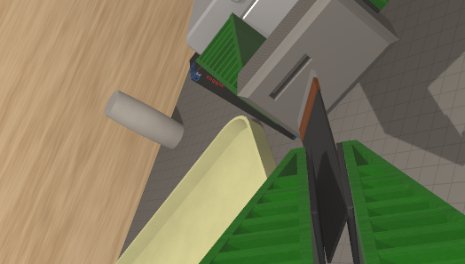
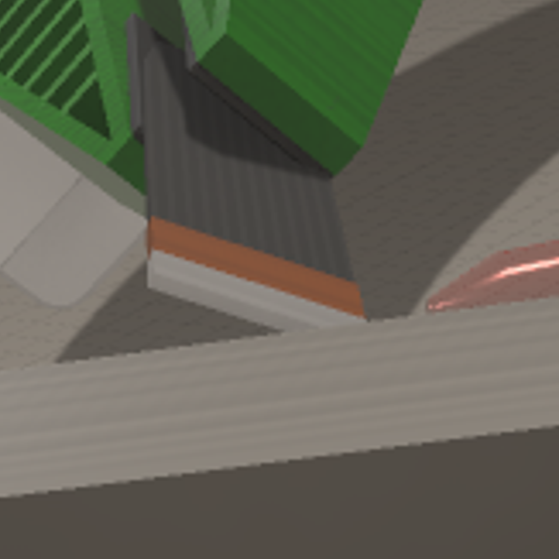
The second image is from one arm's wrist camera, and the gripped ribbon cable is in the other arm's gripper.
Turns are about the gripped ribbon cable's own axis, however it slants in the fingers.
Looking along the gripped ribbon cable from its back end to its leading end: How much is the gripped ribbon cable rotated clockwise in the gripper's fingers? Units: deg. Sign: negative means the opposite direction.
21
